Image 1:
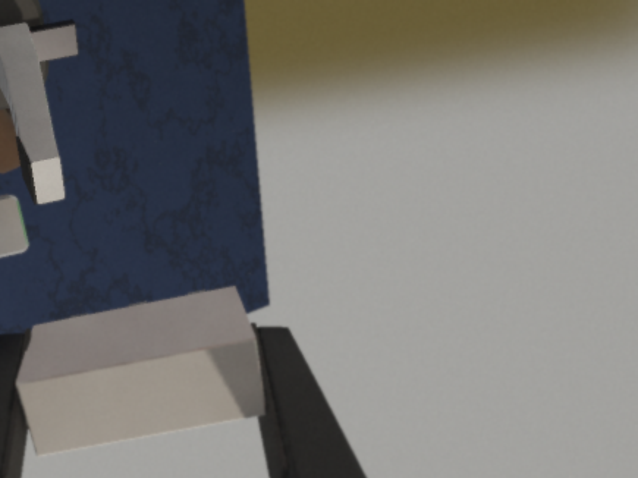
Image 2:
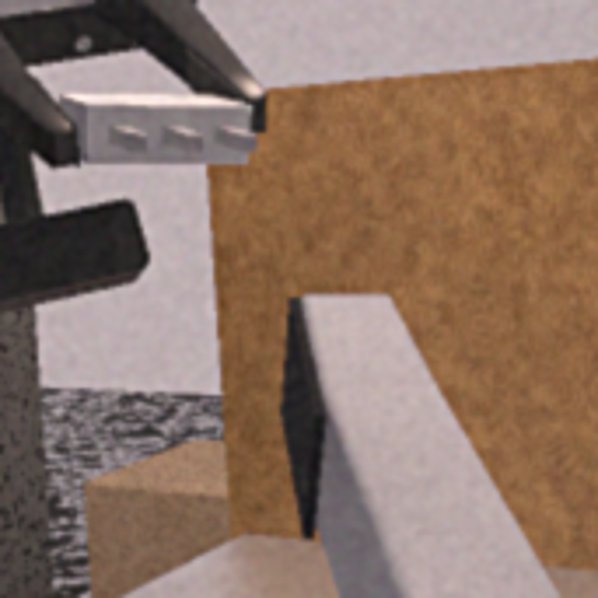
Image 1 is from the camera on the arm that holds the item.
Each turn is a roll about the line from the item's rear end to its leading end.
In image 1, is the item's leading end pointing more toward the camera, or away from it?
away
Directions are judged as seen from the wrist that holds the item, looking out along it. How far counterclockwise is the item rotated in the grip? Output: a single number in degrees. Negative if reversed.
10
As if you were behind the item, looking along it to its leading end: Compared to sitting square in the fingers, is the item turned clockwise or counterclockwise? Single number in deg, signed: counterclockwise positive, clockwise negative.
10
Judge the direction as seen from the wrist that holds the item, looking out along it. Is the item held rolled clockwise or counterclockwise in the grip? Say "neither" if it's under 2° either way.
counterclockwise
